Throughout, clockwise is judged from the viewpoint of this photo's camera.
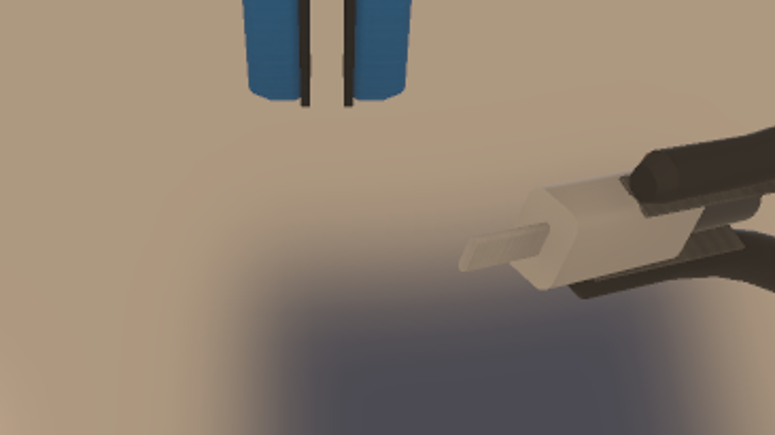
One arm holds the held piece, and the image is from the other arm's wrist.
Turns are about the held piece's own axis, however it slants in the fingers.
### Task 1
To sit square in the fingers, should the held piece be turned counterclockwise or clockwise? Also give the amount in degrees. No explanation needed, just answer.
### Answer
Clockwise, 13.4°

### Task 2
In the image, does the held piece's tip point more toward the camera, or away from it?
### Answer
Toward
